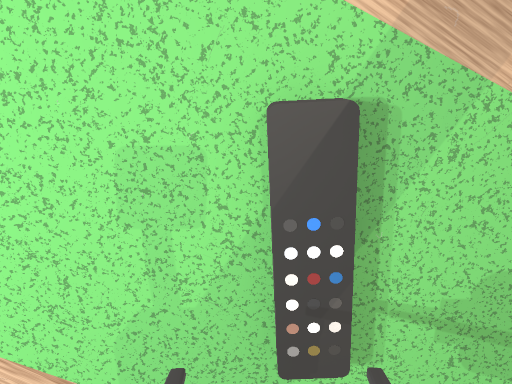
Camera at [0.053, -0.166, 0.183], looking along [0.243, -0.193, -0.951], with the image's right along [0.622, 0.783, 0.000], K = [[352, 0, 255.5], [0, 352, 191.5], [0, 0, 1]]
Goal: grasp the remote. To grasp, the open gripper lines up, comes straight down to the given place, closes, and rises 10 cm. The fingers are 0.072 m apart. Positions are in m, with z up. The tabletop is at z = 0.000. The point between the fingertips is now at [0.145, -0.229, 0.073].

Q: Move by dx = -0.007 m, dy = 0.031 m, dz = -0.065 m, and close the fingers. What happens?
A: It's held firmly, and lifts cleanly.

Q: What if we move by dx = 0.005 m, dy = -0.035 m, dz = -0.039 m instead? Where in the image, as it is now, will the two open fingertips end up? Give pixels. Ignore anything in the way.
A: [156, 350] and [293, 350]

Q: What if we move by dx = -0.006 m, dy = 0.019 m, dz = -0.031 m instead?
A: [219, 292] and [374, 291]
